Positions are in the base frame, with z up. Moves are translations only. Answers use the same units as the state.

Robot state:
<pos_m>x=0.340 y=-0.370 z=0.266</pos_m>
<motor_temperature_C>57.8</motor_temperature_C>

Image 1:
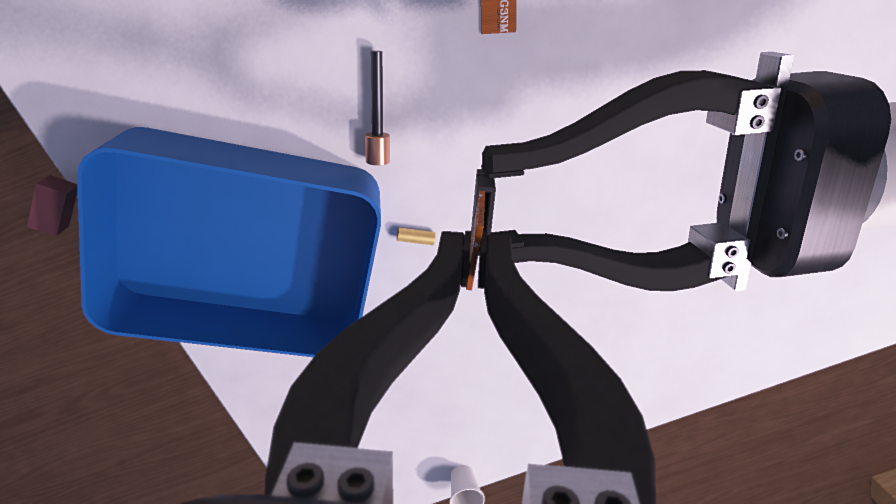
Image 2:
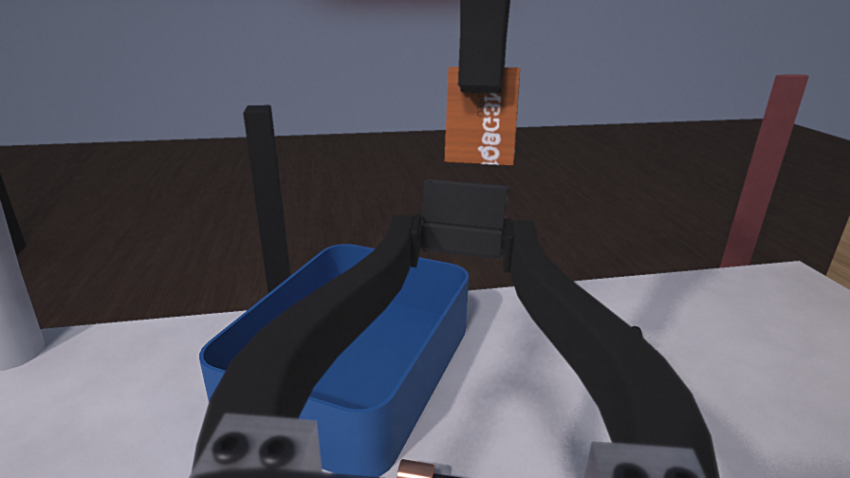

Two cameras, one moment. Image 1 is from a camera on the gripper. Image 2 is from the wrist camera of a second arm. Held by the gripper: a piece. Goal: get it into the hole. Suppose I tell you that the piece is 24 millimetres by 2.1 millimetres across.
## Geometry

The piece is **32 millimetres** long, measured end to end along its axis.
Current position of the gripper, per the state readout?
x=0.340 y=-0.370 z=0.266
